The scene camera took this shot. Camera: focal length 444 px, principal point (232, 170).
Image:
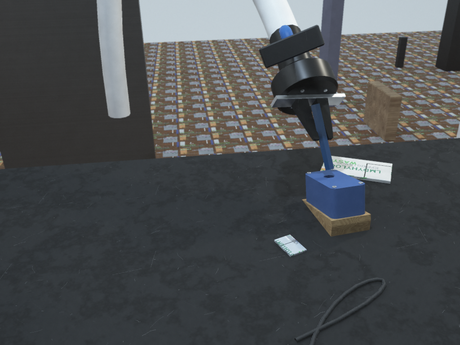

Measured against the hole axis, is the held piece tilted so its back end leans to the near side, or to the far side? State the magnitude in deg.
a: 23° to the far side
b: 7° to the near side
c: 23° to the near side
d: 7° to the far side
d

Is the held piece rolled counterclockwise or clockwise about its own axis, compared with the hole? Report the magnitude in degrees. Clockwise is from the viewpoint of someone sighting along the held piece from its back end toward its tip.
Hard to tell from this view: probably between 21° clockwise and 26° counterclockwise. A closer look or another angle would help.

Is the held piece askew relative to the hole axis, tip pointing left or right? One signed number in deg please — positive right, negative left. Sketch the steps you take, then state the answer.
Tip at (329, 169)
50 mm back along its center line: (321, 130)
If it were straight, that would be at (328, 130)
The difference has a component of 7.8 px left
At about 0.81 px/mm, that's 7.8 / 0.81 = 9.6 mm
Its back end leans asin(9.6 / 50) = 11° that way, so its tip points right
Answer: 11

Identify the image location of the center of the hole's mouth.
(328, 176)

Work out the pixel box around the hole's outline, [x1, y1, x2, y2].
[323, 175, 334, 177]

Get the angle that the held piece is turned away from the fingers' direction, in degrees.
29

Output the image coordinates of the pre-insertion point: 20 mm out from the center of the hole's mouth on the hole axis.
(328, 161)

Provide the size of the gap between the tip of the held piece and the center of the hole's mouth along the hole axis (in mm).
10.6

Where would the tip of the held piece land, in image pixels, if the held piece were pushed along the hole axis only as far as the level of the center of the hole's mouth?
(329, 177)

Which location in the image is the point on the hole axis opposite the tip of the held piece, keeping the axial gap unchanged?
(328, 168)
